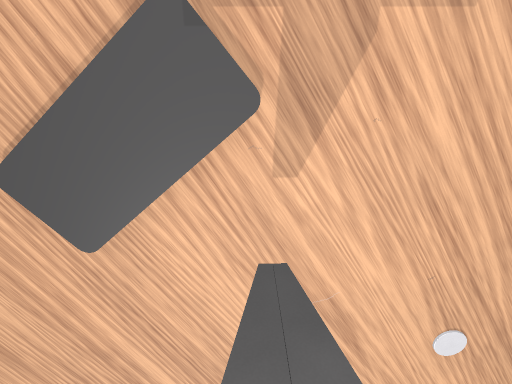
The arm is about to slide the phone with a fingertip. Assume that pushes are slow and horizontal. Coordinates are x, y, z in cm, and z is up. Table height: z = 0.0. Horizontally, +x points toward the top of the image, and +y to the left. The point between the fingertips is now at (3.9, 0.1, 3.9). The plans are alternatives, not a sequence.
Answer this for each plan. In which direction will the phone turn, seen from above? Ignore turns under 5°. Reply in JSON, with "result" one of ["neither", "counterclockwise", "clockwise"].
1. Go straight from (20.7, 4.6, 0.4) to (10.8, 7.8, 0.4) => {"result": "clockwise"}
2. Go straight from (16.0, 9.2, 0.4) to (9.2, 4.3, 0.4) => {"result": "clockwise"}
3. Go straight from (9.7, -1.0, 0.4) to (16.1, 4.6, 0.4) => {"result": "counterclockwise"}
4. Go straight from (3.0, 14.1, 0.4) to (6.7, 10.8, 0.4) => {"result": "neither"}
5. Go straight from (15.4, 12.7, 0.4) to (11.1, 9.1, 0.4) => {"result": "neither"}
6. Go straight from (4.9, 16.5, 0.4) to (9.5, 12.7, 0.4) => {"result": "clockwise"}
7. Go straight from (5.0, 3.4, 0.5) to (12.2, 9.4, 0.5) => {"result": "counterclockwise"}
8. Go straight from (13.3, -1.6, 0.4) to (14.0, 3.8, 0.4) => {"result": "counterclockwise"}
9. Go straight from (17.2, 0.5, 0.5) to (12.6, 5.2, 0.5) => {"result": "neither"}
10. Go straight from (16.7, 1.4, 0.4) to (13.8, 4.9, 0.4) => {"result": "neither"}
